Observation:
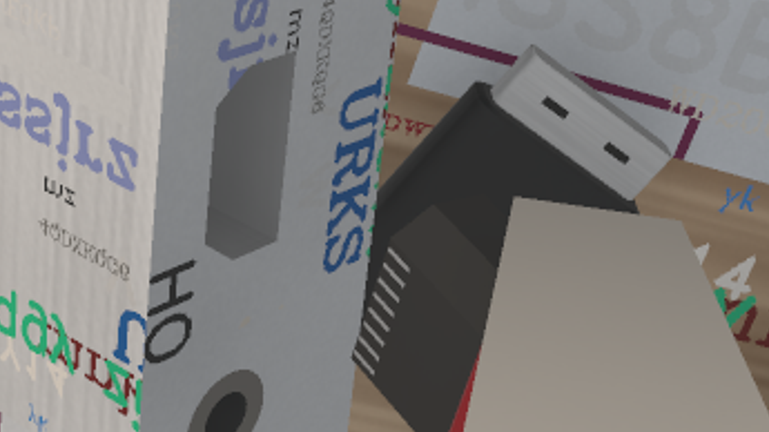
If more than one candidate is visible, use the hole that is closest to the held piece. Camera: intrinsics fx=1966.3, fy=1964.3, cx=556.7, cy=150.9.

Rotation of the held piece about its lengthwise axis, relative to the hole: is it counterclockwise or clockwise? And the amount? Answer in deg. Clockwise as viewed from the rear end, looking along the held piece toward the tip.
Clockwise, 1°
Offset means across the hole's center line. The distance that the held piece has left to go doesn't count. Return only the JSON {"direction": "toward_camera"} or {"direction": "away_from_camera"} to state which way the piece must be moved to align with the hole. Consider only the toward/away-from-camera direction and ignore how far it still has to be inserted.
{"direction": "toward_camera"}
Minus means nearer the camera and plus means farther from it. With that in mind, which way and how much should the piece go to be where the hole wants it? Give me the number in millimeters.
-3.1 mm
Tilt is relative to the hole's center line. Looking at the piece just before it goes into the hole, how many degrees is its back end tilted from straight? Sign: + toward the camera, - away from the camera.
+4°
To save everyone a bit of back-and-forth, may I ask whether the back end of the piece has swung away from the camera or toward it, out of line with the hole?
Toward
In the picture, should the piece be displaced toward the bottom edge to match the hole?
No
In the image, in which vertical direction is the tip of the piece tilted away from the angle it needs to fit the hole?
Up
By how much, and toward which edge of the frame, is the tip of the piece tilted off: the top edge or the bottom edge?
17° toward the top edge
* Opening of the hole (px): [249, 162]
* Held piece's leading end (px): [411, 287]
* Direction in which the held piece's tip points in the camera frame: [-0.60, -0.58, 0.55]
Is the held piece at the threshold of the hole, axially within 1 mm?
No
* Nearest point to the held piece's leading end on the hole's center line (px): [414, 245]
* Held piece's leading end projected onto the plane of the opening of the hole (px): [247, 203]
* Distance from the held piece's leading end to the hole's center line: 5.0 mm
